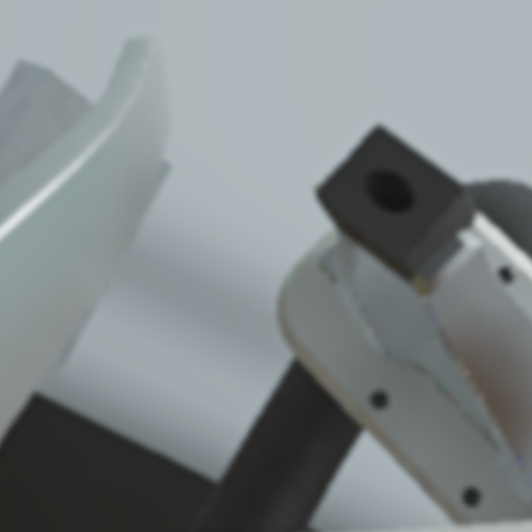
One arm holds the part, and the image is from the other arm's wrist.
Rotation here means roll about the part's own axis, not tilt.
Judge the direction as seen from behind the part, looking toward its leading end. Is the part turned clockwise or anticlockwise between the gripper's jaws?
clockwise
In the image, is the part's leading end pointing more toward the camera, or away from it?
toward
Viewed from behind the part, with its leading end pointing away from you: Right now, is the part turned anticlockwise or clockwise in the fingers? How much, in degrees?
clockwise, 6 deg
